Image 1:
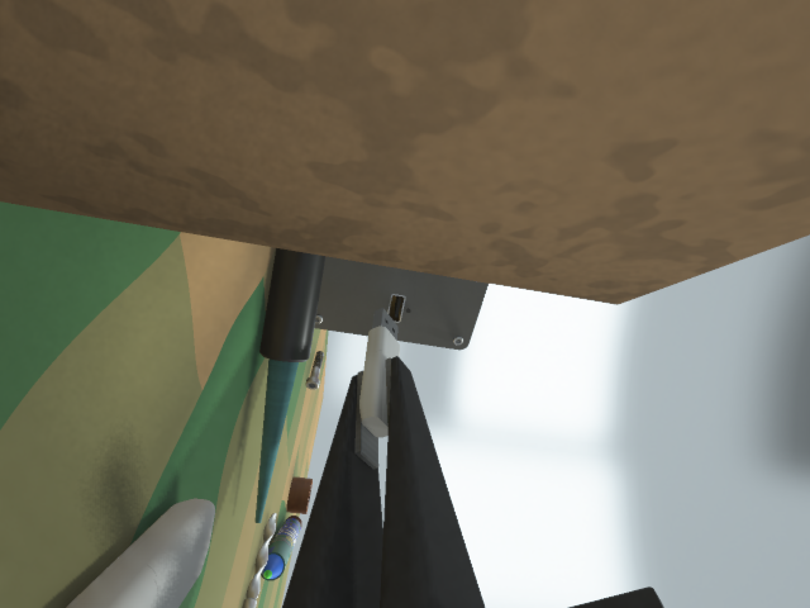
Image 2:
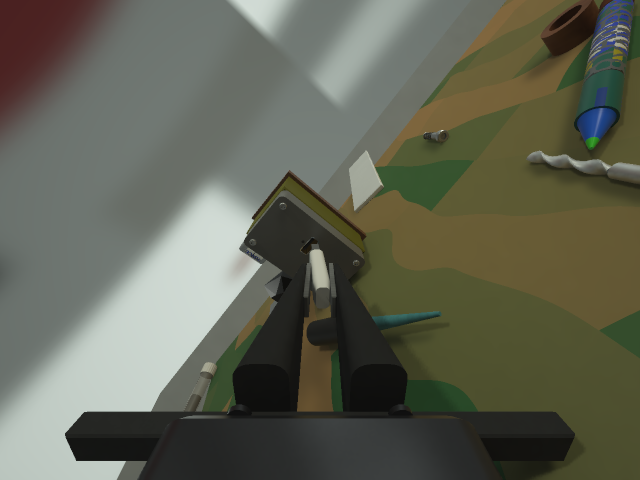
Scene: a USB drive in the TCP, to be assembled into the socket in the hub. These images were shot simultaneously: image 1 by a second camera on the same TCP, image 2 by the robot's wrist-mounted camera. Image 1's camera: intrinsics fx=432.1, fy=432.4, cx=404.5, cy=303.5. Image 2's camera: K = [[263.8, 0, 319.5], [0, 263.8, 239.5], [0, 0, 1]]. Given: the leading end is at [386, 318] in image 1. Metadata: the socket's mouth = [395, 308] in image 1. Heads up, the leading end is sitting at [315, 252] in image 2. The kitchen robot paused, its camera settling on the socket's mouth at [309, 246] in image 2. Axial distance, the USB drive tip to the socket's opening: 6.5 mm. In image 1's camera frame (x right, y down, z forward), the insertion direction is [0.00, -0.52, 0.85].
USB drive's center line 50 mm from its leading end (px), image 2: [322, 295]
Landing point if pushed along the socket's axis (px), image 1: [386, 310]
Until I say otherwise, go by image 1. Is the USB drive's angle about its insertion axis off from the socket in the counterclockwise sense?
Yes.
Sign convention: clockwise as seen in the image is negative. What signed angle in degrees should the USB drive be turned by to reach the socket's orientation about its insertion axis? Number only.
-41
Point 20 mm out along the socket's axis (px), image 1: [395, 336]
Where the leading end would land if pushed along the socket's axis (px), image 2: [315, 247]
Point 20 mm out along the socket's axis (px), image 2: [308, 261]
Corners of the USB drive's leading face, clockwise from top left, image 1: [373, 311], [383, 307], [398, 326], [389, 330]
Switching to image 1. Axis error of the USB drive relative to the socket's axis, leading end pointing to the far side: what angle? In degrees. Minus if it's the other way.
-7
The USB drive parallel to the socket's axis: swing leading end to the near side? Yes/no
No
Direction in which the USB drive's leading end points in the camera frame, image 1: [0.02, -0.62, 0.78]
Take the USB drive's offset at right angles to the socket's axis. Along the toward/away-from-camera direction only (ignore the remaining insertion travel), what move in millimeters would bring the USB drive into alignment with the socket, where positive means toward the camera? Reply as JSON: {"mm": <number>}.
{"mm": 1}
